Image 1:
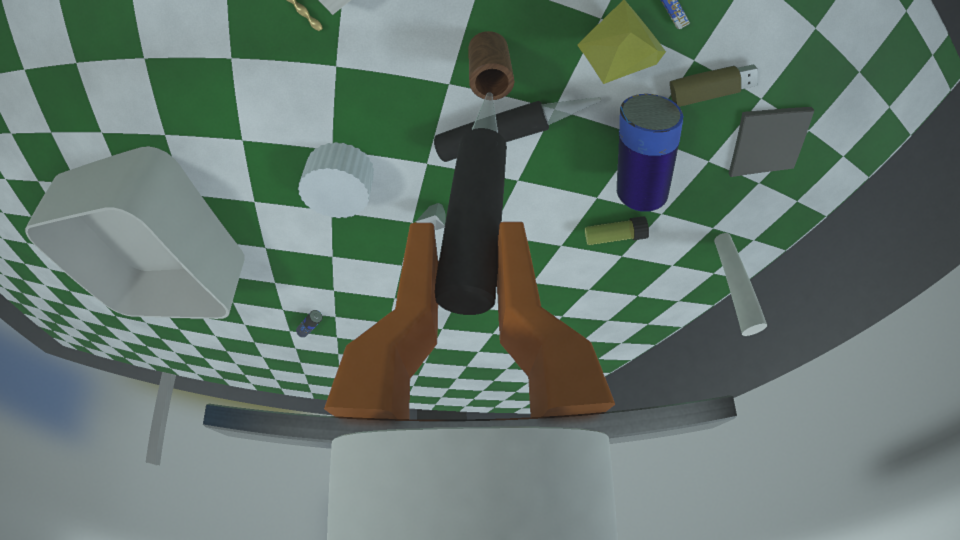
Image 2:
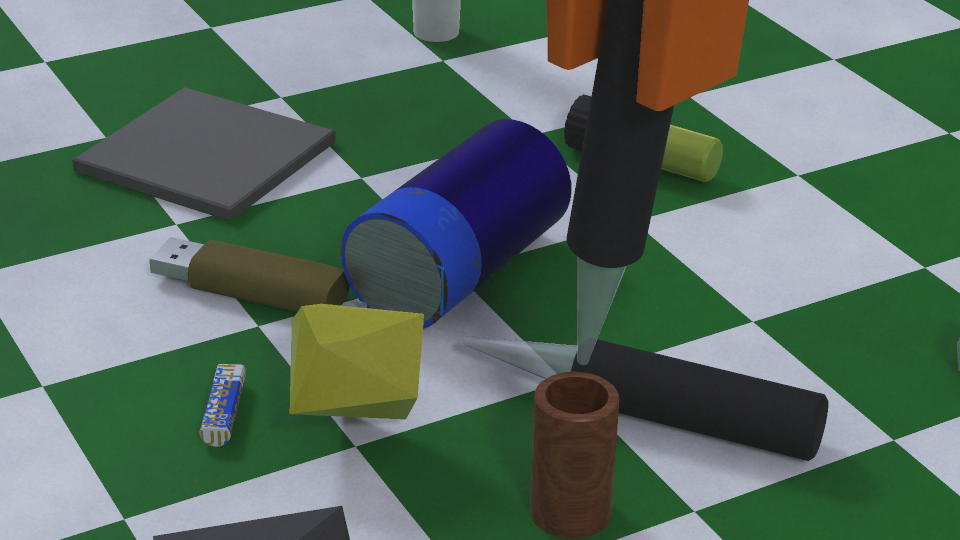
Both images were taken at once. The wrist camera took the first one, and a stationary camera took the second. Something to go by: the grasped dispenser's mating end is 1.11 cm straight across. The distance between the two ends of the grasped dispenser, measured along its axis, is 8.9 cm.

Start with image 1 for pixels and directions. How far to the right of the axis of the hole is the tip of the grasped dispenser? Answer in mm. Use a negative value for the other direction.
-1

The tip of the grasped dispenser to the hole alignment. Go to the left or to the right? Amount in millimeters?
1 mm right

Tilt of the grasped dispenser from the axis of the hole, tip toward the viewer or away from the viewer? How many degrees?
1° toward

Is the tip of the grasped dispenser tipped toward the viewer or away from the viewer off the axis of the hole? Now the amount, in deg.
1° toward

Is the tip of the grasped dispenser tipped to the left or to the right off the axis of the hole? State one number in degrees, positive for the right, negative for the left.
+7

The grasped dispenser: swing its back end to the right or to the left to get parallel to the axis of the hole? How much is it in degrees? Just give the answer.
7° right

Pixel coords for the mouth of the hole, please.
(491, 82)

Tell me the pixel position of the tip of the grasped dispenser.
(489, 94)

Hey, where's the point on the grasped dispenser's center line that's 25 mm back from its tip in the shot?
(484, 135)

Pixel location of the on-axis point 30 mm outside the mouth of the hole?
(496, 126)

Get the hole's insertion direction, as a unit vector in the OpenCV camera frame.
[-0.02, -0.85, 0.53]

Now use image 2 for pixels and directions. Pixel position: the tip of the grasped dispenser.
(582, 361)

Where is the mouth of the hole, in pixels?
(576, 395)

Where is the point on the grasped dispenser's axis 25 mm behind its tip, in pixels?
(600, 267)

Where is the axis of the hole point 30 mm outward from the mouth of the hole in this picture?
(583, 277)

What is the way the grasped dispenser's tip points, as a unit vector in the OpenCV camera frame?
[-0.12, 0.80, 0.58]

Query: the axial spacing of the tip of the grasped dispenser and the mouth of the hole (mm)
10

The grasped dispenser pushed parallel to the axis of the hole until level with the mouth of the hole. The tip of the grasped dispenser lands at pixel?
(580, 398)

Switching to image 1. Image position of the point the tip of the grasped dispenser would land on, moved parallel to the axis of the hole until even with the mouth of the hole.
(488, 82)

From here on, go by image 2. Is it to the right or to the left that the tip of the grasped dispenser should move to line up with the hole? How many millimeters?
1 mm left

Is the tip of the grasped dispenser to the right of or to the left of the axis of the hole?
right

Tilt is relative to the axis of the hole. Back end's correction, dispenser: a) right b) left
b

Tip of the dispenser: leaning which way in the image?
Left
